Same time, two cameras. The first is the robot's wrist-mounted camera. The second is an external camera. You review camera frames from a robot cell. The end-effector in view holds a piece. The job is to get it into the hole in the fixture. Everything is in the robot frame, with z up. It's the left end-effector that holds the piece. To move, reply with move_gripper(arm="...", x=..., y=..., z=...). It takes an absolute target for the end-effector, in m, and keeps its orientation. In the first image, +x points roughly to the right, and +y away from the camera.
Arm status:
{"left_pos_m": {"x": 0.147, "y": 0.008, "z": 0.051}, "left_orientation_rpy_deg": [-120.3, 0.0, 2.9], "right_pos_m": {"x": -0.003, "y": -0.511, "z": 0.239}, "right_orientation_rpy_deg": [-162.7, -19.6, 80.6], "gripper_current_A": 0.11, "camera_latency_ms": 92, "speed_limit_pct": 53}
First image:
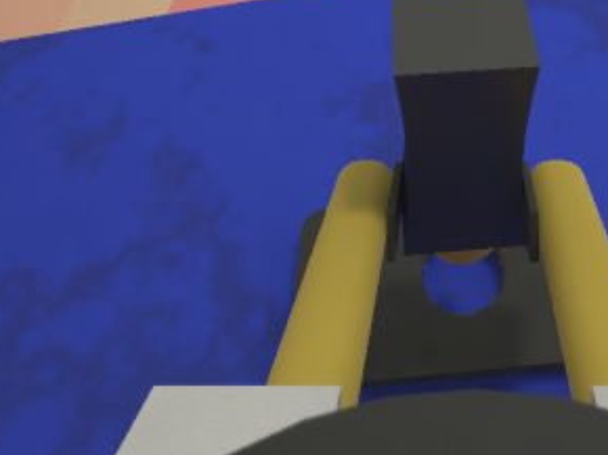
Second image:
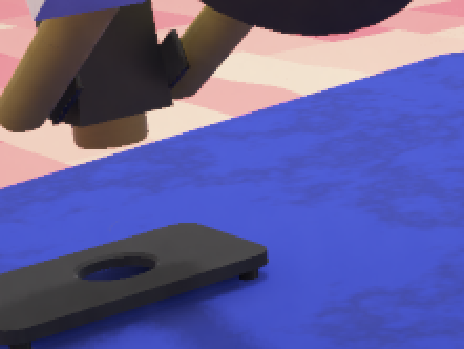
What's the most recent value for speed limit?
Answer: 53%
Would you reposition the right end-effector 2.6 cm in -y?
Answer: move_gripper(arm="right", x=-0.003, y=-0.537, z=0.239)
